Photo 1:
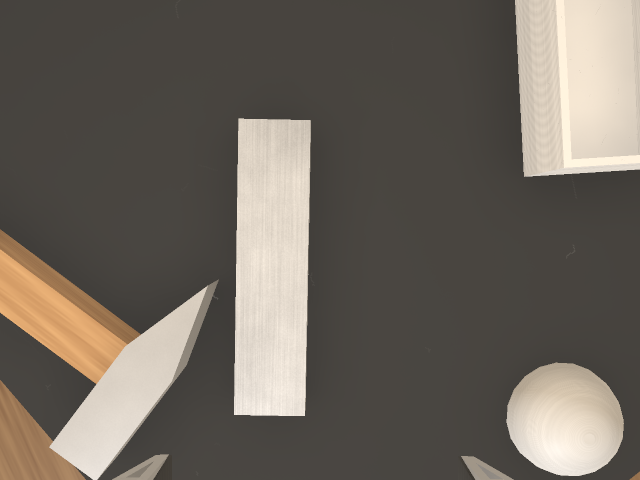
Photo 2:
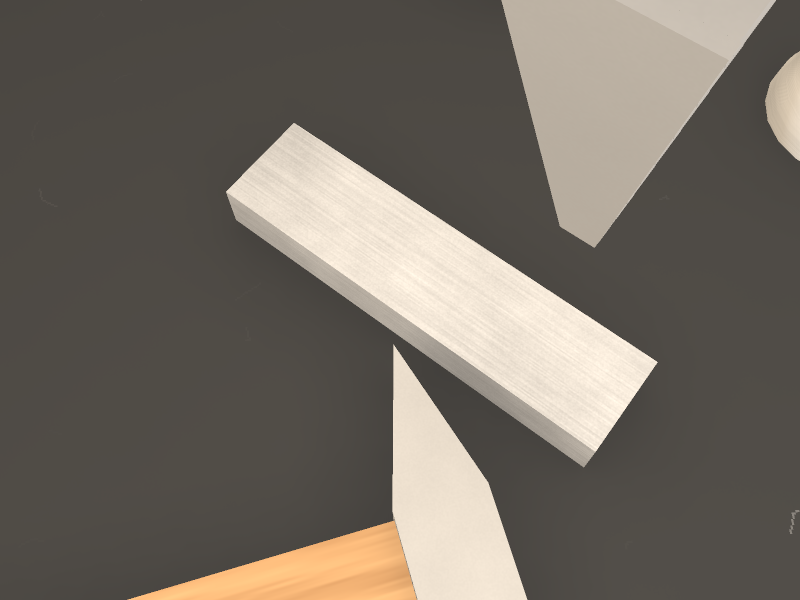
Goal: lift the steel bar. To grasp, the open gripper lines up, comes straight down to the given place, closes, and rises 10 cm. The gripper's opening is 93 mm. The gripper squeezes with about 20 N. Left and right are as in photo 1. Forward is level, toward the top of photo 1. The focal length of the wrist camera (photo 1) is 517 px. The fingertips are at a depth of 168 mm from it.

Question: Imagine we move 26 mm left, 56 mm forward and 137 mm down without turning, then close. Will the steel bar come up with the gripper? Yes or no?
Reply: Yes

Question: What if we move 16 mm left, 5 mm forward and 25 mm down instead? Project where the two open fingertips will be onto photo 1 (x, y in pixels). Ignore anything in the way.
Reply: (148, 422) and (396, 424)
